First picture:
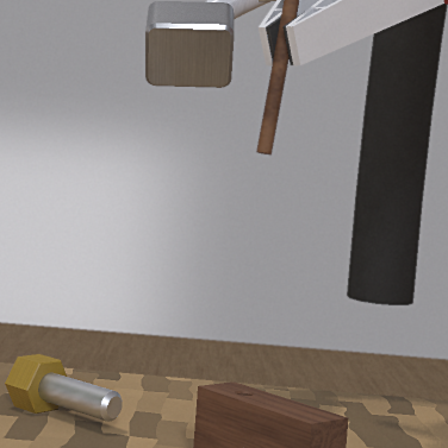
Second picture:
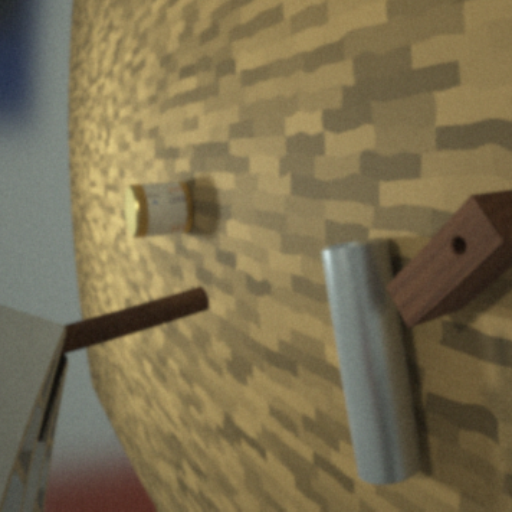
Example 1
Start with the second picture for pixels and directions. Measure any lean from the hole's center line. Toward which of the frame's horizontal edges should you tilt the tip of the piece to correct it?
Toward the bottom edge
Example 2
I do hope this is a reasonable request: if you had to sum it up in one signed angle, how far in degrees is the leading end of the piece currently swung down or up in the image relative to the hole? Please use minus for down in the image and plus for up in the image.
+8°
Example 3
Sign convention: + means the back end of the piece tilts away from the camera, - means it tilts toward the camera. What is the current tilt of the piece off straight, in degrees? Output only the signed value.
-4
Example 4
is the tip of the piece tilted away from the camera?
yes
